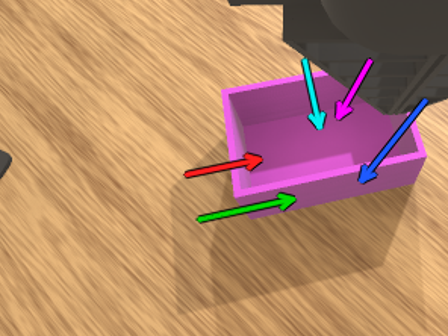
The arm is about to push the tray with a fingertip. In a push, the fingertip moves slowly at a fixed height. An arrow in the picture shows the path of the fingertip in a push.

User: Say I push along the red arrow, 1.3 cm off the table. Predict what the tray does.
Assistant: It slides along with almost no turn.
